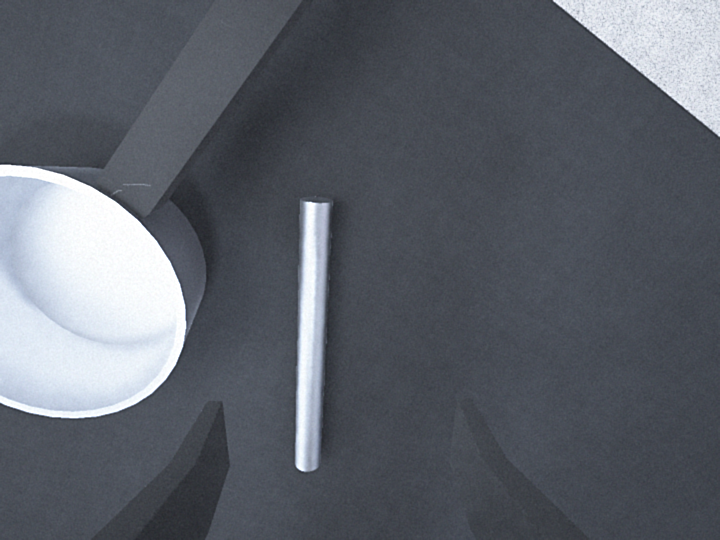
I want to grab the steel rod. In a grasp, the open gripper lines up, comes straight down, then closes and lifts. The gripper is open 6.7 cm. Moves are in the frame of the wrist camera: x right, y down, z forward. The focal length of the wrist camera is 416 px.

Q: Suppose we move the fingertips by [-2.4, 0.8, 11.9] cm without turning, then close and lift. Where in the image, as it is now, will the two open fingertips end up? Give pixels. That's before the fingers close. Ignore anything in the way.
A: [251, 367] and [367, 366]

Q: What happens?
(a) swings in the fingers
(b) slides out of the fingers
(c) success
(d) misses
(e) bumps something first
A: c

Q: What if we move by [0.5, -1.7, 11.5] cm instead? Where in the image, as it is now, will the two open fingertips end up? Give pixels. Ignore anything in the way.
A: [299, 325] and [416, 325]

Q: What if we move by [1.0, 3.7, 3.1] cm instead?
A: [281, 501] and [461, 498]

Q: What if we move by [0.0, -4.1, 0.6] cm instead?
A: [232, 291] and [448, 292]
